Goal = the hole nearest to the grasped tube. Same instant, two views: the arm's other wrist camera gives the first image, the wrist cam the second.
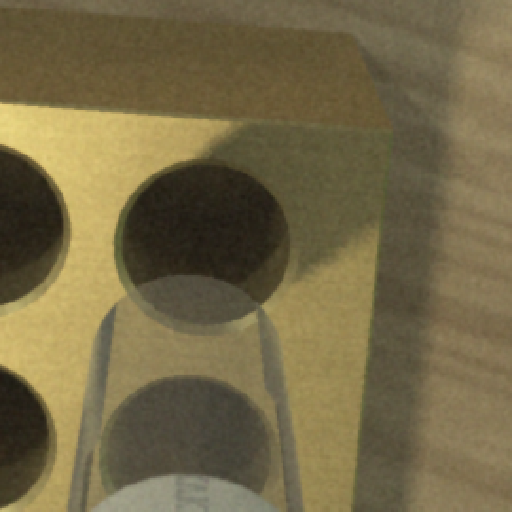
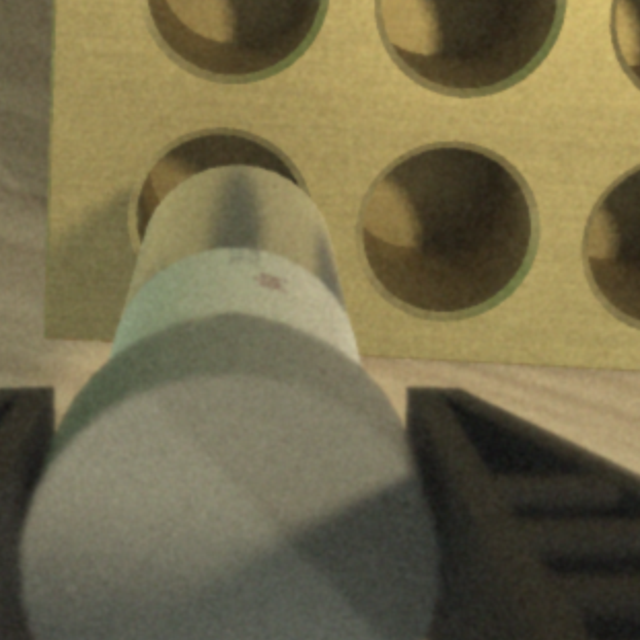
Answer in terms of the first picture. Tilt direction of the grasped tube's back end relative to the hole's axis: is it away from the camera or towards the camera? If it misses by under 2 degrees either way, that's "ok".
ok
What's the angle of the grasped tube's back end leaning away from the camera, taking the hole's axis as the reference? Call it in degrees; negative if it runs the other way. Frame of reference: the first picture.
+0.7
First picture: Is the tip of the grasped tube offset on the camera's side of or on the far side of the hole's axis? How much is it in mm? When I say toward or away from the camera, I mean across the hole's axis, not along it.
2 mm to the far side
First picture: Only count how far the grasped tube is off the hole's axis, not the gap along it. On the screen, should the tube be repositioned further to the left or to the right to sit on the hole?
It should be repositioned further to the right.
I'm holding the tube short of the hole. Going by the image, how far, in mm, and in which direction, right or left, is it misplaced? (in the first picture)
2 mm, left
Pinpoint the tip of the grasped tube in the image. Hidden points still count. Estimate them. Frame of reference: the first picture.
(186, 362)
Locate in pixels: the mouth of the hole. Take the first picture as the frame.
(206, 248)
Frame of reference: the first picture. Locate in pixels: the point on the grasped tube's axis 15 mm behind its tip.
(186, 430)
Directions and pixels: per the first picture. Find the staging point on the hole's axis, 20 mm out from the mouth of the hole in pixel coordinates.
(206, 311)
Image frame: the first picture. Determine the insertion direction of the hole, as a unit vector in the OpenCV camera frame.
[0.02, -0.17, 0.98]
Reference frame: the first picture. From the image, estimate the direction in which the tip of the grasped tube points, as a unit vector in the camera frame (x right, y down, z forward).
[0.01, -0.18, 0.98]
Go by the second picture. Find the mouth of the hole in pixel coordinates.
(220, 219)
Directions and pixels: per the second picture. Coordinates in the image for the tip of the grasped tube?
(237, 258)
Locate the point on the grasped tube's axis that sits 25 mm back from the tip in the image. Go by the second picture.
(235, 316)
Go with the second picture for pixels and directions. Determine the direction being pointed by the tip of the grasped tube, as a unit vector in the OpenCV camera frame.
[0.01, -0.28, 0.96]
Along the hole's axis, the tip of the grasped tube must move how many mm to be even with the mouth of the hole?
29 mm
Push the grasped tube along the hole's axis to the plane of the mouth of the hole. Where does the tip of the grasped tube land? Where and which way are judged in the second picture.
(236, 204)
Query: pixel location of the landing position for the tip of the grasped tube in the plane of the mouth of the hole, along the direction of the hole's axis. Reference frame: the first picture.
(189, 263)
